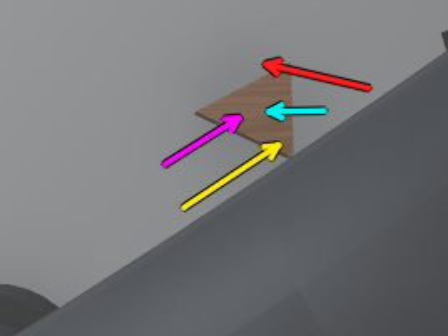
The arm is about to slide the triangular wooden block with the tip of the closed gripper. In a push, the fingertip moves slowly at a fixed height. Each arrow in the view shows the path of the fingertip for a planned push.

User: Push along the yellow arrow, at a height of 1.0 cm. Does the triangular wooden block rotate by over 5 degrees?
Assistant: Yes.
